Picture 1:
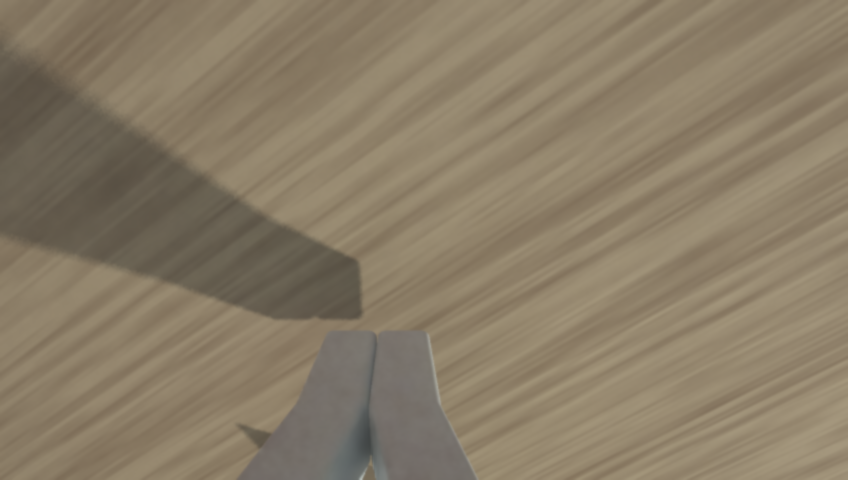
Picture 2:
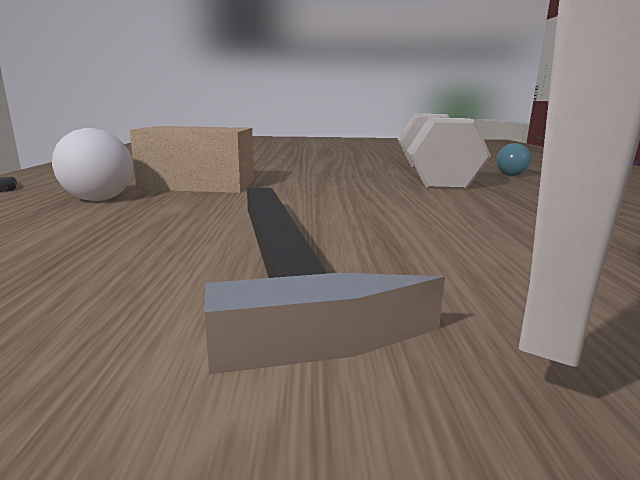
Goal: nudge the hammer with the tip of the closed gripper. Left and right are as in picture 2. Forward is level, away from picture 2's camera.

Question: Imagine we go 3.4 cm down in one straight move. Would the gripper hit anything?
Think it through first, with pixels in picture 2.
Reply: Path of the gripper's tip: [551, 342] to [531, 437]
Height above the table: 1.6 cm to -1.8 cm
After 1.6 cm, a finger hits the table at [569, 401].
Answer: Yes
